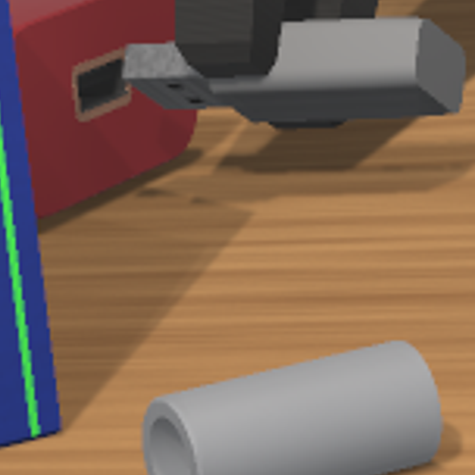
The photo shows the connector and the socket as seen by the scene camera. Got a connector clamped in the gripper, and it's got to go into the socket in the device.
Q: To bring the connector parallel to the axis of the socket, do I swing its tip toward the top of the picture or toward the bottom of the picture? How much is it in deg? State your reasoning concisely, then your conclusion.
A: Tip at (145, 77)
30 mm back along its center line: (368, 69)
If it were straight, that would be at (368, 69)
The difference has a component of 0.0 px toward the bottom of the picture
At about 8.42 px/mm, that's 0.0 / 8.42 = 0.0 mm
Its tail end leans asin(0.0 / 30) = 0° that way
=> 0°
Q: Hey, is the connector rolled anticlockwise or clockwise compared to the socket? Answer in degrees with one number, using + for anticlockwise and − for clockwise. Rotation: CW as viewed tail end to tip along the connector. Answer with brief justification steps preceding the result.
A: Across its tip, its midline runs from (143, 95) to (148, 60)
Matched to the socket, that would run from (148, 95) to (143, 59)
So it's rolled about 30° clockwise
=> -30
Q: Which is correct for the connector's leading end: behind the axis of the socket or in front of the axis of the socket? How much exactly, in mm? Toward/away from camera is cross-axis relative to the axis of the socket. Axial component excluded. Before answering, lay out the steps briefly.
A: Tip at (145, 77), socket at (102, 85)
Gap along the axis ≈ 4.4 mm
Pushed straight in, it lands at (113, 78)
Its miss has a component of 12.1 px away from the viewer
Scale that way ≈ 3.96 px/mm
Offset = 12.1 / 3.96 = 3.1 mm
=> 3.1 mm behind
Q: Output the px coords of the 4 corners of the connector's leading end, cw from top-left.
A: (125, 43), (170, 76), (165, 110), (120, 79)
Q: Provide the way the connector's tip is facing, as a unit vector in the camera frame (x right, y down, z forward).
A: [-0.91, 0.04, 0.41]
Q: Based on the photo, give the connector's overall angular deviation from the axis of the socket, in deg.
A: 0
